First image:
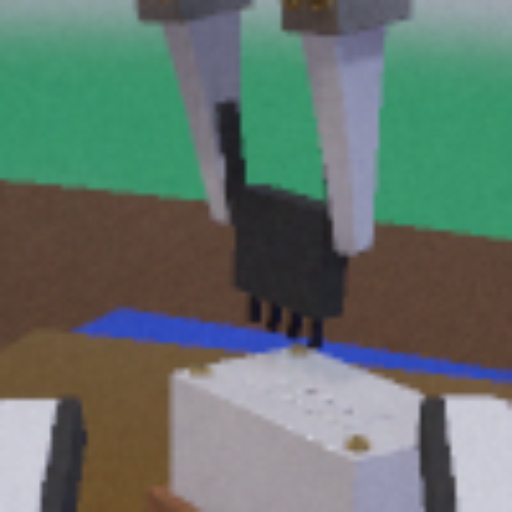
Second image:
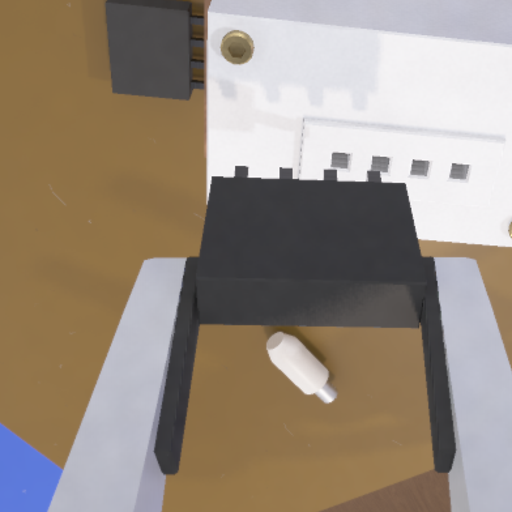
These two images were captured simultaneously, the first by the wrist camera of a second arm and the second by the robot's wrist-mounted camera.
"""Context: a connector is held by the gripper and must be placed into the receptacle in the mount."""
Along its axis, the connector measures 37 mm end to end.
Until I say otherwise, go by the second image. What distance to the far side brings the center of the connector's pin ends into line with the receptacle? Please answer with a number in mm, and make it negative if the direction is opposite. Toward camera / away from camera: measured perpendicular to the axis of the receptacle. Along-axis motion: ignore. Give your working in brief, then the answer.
The second image: leading end at [307, 174], receptacle at [400, 167]
The first image: leading end at [283, 334], receptacle at [318, 395]
Let g be the gap along the axis, d the offset away from the second image's camera, and s the offset to the right in the second image
s ≈ -17.6 mm
In the second image it looks -1.2 mm out along the axis: 0.51 g + 0.85 d + 0.1 s = -1.2
In the first image it looks 15.2 mm out along the axis: 0.94 g - 0.26 d - 0.21 s = 15.2
Solving: g = 10.7 mm, d = -5.7 mm
So: 5.7
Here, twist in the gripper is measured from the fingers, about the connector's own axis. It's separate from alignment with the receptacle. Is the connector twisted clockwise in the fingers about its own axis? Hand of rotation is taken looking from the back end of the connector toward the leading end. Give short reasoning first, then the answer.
Across its leading end, its midline runs from [235, 171] to [379, 176]
Square in the fingers, that would run from [235, 175] to [379, 172]
So it's rolled about 4° clockwise
So: yes
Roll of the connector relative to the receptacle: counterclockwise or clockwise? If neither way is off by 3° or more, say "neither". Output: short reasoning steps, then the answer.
Across its leading end, its midline runs from [235, 171] to [379, 176]
Matched to the receptacle, that would run from [235, 169] to [378, 179]
So it's rolled about 2° counterclockwise
So: neither
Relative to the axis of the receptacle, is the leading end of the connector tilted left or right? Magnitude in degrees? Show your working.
Leading end at [307, 174]
30 mm back along its center line: [310, 276]
If it were straight, that would be at [302, 276]
The difference has a component of 8.0 px right
At about 6.55 px/mm, that's 8.0 / 6.55 = 1.2 mm
Its back end leans asin(1.2 / 30) = 2° that way, so its leading end points left
So: 2° left
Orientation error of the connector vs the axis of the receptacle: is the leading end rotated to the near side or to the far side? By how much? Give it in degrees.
0°
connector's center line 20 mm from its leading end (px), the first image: [288, 260]
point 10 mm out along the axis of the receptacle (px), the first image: [320, 357]
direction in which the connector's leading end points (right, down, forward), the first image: [-0.08, 0.92, 0.38]
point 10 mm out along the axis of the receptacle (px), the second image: [403, 194]
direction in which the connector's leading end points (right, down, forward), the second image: [-0.06, -0.61, 0.79]
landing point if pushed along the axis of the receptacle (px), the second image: [309, 145]
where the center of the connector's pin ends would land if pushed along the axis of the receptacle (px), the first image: [281, 373]
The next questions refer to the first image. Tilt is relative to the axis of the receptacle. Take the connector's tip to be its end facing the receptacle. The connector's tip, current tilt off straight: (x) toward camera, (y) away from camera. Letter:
y
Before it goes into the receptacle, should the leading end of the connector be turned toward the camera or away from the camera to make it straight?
toward
